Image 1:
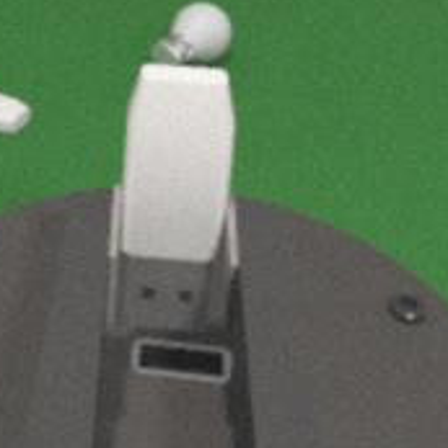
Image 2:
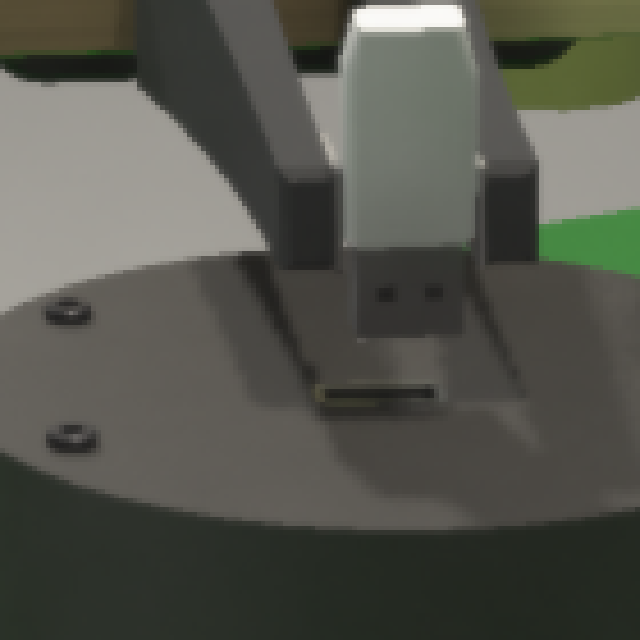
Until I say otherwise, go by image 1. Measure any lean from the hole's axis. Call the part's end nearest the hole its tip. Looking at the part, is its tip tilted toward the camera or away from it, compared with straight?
toward

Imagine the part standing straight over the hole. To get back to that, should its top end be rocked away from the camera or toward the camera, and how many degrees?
Toward the camera, 11 degrees.

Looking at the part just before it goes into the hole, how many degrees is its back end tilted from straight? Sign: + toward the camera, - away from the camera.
-11°

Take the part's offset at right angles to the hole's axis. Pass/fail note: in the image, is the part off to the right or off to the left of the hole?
Off to the left
